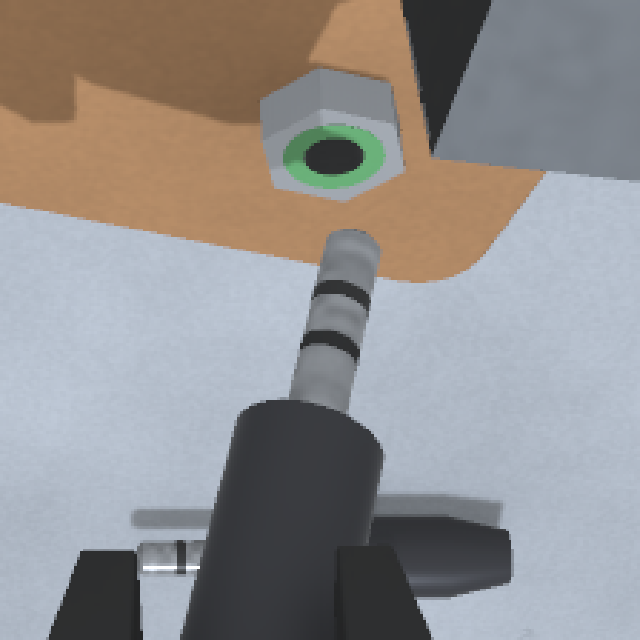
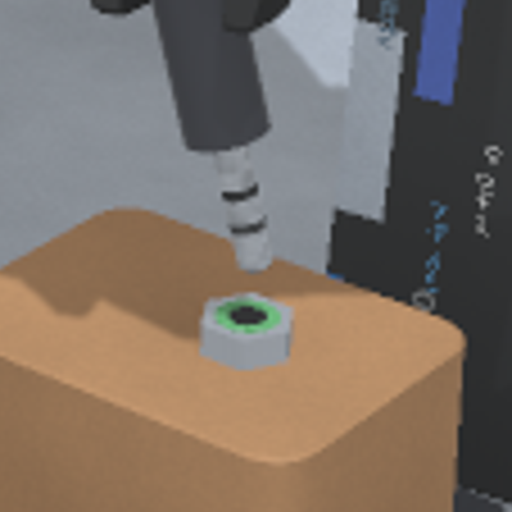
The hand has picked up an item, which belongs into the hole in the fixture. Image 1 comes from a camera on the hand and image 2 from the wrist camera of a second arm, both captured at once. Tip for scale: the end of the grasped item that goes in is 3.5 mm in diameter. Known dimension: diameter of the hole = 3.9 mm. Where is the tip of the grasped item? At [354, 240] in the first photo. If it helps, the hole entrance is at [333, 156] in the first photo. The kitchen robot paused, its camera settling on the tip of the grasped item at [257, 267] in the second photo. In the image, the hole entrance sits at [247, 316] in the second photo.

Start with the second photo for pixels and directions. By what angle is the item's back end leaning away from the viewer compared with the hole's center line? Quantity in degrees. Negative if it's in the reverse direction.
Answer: 4

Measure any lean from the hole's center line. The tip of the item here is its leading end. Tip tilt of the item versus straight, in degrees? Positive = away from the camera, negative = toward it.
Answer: -4°

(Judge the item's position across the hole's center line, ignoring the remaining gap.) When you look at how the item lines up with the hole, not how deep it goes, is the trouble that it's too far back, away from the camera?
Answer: No

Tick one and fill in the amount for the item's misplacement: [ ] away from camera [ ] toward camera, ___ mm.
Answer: Toward camera, 1.0 mm

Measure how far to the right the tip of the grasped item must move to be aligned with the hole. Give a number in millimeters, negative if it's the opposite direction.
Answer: -0.7

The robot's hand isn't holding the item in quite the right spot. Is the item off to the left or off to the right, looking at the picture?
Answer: It's off to the right.

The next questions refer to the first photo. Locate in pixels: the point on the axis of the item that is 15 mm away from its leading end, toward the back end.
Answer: [305, 458]

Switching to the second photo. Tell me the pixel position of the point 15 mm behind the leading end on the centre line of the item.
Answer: [225, 124]

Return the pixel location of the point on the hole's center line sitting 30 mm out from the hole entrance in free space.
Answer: [259, 32]

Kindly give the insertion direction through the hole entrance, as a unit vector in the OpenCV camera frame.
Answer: [-0.04, 0.93, 0.36]

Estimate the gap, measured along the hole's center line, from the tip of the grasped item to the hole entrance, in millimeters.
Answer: 5.9

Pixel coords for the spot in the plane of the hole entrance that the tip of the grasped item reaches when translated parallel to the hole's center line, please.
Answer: [254, 321]

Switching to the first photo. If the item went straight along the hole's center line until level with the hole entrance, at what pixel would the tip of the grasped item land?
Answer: [348, 163]
